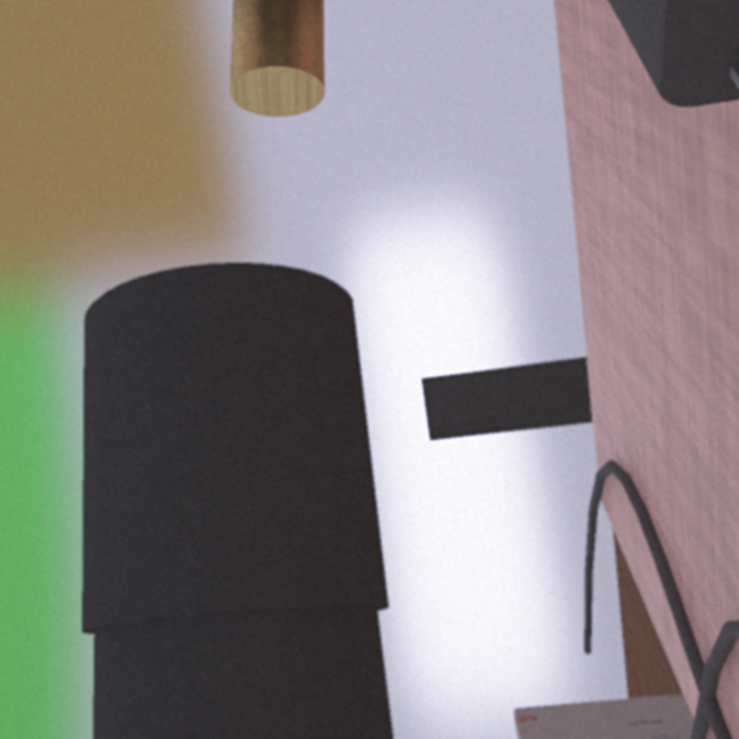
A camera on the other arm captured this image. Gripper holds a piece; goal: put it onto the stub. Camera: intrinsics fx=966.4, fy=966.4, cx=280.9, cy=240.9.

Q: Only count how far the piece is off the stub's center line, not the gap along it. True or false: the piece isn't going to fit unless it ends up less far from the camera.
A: False

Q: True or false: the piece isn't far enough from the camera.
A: True

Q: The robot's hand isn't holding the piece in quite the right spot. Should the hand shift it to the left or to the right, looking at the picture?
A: It should shift it to the right.

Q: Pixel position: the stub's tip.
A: (277, 93)

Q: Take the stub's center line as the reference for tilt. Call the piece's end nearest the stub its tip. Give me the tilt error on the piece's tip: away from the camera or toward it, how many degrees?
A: Away from the camera, 2°

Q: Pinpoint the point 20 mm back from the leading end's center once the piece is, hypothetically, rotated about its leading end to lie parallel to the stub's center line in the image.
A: (208, 638)

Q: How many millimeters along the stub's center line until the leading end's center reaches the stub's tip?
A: 19 mm

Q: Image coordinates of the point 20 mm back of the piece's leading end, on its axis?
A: (238, 637)

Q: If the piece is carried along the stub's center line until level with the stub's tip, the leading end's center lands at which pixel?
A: (229, 74)

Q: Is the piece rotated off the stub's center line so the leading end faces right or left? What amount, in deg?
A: left, 5°

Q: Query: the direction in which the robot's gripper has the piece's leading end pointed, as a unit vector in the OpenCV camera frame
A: [-0.08, -0.91, 0.41]

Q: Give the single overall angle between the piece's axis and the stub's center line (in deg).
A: 5°
